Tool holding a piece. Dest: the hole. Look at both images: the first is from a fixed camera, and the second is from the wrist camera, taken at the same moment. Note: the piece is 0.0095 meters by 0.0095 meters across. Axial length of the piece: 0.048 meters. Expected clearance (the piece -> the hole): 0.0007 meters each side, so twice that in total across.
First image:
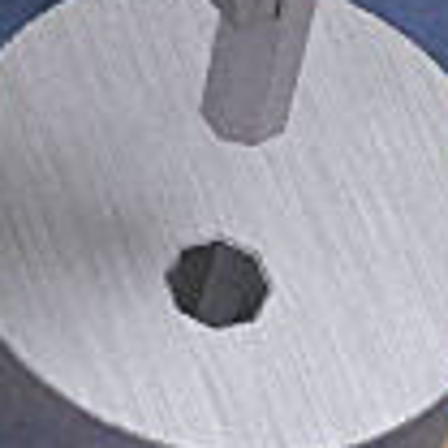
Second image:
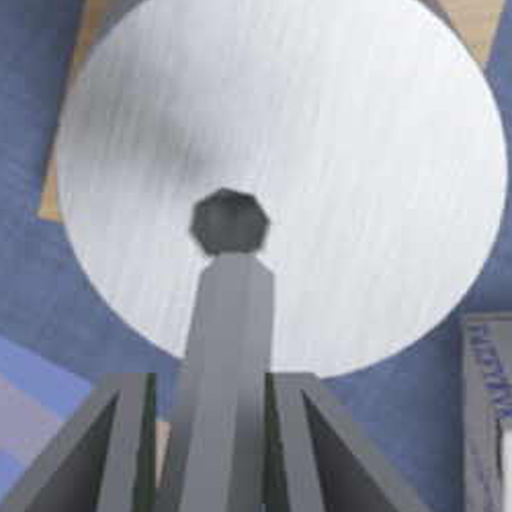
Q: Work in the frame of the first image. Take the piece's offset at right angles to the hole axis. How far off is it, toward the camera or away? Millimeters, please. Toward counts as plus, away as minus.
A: -5 mm

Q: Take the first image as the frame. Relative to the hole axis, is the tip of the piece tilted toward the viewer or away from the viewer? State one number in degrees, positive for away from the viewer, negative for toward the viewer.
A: +2

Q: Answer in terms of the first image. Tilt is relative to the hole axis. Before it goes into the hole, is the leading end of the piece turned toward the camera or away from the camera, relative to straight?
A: away

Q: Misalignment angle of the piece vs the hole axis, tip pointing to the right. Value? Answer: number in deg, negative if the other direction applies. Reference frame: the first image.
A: +3
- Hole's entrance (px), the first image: (218, 281)
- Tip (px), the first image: (245, 107)
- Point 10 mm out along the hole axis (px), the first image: (233, 235)
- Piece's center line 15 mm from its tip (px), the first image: (262, 30)
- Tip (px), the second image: (237, 288)
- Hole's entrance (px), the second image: (229, 227)
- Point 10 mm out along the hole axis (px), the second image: (228, 259)
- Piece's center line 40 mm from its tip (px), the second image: (209, 508)
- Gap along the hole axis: 28 mm
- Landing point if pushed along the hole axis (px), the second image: (238, 193)
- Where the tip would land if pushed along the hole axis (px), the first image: (203, 240)

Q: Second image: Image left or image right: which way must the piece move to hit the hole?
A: Image left

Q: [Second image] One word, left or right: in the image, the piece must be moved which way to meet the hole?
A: left
